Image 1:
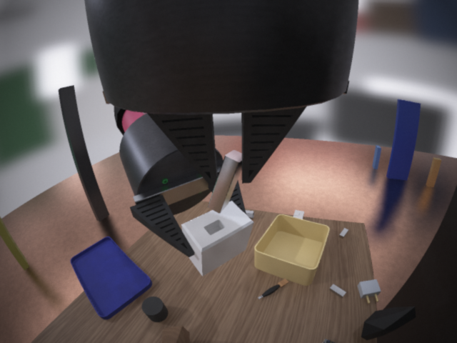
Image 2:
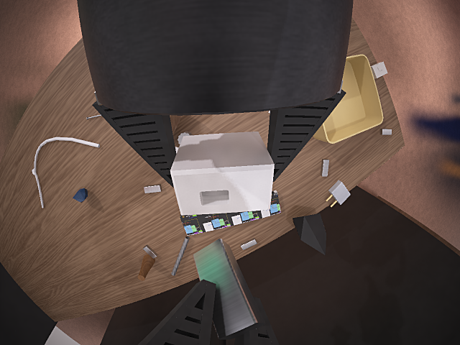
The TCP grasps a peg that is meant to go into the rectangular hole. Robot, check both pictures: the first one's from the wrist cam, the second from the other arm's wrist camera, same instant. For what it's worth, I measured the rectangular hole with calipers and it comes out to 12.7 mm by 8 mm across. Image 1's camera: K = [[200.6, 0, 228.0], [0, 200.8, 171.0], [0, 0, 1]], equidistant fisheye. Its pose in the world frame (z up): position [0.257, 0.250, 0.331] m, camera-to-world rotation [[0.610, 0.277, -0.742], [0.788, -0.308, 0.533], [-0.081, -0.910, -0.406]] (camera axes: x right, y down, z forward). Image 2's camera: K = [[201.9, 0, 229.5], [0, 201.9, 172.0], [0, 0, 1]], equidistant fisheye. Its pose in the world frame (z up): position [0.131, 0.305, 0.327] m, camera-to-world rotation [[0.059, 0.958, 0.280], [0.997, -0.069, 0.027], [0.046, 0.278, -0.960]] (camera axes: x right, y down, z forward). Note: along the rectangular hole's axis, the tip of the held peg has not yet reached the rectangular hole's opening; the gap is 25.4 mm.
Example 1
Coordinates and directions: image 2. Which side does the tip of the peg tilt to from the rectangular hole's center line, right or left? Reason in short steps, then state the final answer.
Tip at (211, 251)
30 mm back along its center line: (241, 328)
If it were straight, that would be at (212, 333)
The difference has a component of 29.5 px right
At about 3.64 px/mm, that's 29.5 / 3.64 = 8.1 mm
Its back end leans asin(8.1 / 30) = 16° that way, so its tip points left
So: Left

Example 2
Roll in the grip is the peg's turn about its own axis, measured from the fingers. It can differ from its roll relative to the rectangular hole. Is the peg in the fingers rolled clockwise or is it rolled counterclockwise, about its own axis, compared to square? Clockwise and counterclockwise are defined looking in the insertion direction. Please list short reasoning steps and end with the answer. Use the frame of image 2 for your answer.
Across its tip, its midline runs from (198, 259) to (225, 242)
Square in the fingers, that would run from (203, 260) to (220, 240)
So it's rolled about 25° clockwise
So: Clockwise

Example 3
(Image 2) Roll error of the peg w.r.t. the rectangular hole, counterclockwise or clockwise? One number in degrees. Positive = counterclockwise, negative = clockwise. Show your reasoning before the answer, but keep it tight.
Across its tip, its midline runs from (198, 259) to (225, 242)
Matched to the rectangular hole, that would run from (195, 255) to (227, 246)
So it's rolled about 27° counterclockwise
So: 27

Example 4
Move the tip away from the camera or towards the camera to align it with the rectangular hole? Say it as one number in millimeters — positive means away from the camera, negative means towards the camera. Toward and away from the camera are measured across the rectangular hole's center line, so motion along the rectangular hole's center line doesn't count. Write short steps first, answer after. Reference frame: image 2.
Image 2: tip at (211, 251), rectangular hole at (214, 198)
Image 1: tip at (218, 205), rectangular hole at (214, 227)
Let g be the gap along the axis, d the offset away from image 2's camera, and s the offset to the right in image 2
s ≈ -1.0 mm
In image 2 it looks 19.2 mm out along the axis: 0.64 g + 0.77 d + 0.01 s = 19.2
In image 1 it looks 12.3 mm out along the axis: 0.6 g - 0.68 d + 0.42 s = 12.3
Solving: g = 25.5 mm, d = 3.8 mm
So: -3.8

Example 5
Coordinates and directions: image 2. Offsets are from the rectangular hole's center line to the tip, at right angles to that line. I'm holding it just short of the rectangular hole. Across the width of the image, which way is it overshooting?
To the left.

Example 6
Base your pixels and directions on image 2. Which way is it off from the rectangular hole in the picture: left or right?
Left
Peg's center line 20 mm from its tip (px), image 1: (229, 175)
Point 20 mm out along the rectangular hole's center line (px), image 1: (216, 206)
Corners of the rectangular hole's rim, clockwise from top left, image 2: (199, 191), (228, 189), (229, 204), (201, 205)
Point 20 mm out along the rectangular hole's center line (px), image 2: (214, 232)
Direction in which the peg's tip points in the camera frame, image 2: [-0.32, -0.50, 0.80]
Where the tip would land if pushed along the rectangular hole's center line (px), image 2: (212, 204)
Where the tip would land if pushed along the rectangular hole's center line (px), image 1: (216, 231)
